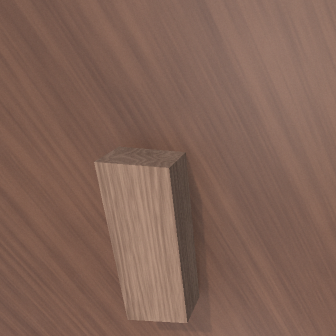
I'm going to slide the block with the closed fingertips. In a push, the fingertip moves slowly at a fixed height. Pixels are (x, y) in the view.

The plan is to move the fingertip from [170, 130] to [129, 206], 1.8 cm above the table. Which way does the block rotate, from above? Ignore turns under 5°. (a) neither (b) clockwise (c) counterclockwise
c
